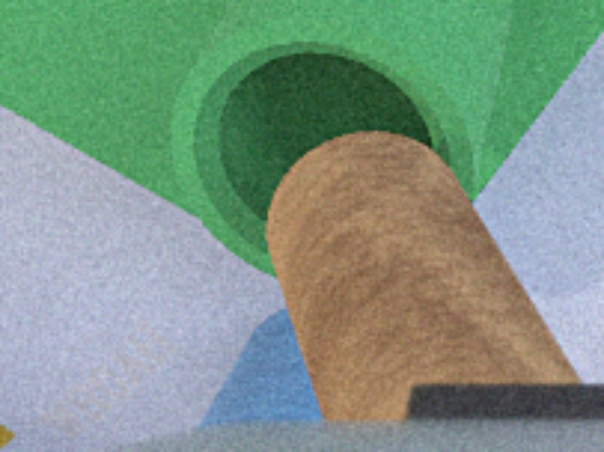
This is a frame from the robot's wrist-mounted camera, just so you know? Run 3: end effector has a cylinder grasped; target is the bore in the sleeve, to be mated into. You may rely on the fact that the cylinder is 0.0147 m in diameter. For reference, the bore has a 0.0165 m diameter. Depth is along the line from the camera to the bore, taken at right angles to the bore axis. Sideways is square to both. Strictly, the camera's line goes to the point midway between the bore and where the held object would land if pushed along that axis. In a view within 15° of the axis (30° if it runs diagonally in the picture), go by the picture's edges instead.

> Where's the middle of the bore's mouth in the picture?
(322, 163)
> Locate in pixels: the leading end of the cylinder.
(363, 216)
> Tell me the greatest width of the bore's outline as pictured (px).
225 px
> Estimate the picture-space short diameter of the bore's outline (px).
188 px
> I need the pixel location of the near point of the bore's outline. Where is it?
(354, 70)
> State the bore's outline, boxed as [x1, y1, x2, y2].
[213, 61, 431, 256]
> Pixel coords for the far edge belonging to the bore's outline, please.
(293, 248)
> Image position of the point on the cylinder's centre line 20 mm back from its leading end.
(423, 347)
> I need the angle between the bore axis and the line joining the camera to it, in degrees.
31.2 degrees
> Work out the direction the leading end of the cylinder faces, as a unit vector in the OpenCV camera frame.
[-0.30, -0.51, 0.80]
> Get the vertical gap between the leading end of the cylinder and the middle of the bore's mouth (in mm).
3.3 mm
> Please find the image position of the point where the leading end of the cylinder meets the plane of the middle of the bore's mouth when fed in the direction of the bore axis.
(370, 194)
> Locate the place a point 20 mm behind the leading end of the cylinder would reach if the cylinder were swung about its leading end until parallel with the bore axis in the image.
(310, 378)
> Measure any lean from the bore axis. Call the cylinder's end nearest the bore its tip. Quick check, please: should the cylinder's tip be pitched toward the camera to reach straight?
Yes
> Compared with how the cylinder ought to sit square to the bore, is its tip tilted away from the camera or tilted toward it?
Away from the camera
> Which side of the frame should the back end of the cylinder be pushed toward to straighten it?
Left
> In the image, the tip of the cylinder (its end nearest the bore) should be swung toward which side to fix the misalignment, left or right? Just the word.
right
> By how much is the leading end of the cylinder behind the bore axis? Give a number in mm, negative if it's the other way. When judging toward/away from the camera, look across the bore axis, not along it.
1.0
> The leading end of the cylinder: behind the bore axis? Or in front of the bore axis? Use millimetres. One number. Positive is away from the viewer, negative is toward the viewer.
1.0
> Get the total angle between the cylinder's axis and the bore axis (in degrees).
21.6 degrees
